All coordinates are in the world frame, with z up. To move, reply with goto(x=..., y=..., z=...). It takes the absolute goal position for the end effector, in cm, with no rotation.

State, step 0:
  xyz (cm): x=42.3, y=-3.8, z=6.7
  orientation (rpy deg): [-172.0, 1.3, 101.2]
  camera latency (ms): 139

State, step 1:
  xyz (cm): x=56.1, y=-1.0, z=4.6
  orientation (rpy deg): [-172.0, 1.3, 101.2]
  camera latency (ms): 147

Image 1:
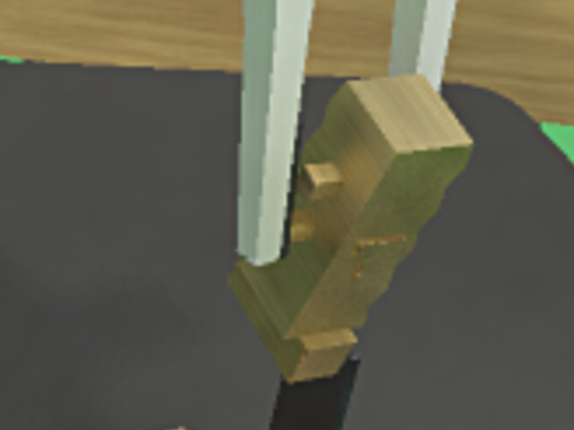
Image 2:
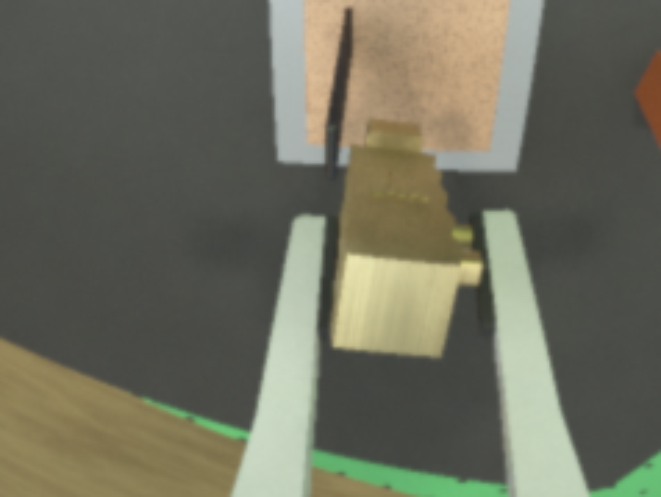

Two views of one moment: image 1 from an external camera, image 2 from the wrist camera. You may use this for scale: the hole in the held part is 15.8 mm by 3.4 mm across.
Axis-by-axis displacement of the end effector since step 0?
x=13.8, y=2.8, z=-2.1
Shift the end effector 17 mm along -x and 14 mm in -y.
goto(x=54.4, y=-2.4, z=4.6)
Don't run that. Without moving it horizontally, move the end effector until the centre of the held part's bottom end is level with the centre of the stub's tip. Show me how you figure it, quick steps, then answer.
Now at x=56.1, y=-1.0, z=4.6
Move by x=0.0, y=0.0, z=-0.4
x: 56.1 + 0.0 = 56.1
y: -1.0 + 0.0 = -1.0
z: 4.6 - 0.4 = 4.2
Answer: goto(x=56.1, y=-1.0, z=4.2)
